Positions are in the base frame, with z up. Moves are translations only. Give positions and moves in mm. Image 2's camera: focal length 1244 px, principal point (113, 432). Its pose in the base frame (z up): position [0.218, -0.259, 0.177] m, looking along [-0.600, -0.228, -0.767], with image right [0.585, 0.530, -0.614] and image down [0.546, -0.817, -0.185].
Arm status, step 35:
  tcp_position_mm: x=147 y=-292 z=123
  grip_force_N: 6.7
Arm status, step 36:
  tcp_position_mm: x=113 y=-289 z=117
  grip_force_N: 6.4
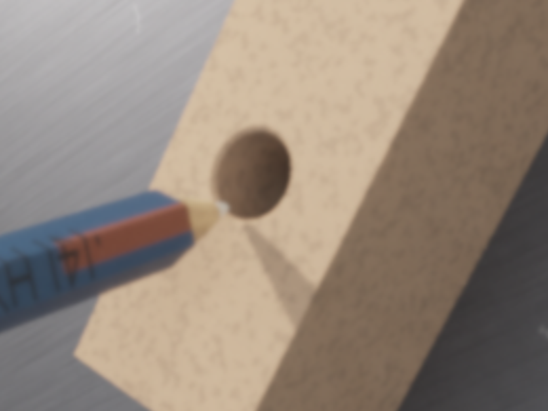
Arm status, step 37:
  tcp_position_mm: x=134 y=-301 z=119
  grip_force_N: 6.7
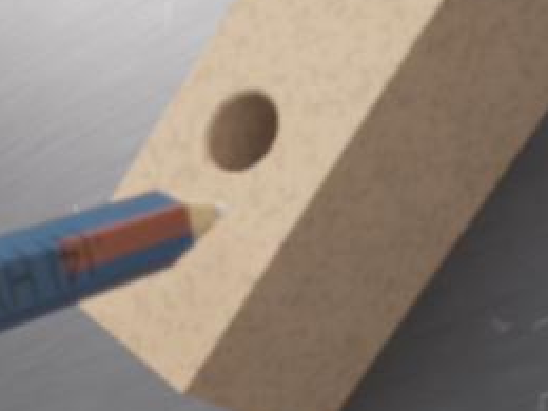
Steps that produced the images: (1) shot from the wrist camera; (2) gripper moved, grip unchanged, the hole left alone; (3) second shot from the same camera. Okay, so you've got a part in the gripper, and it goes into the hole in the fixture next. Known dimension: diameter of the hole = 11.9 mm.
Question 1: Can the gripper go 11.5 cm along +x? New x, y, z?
x=249 y=-301 z=119
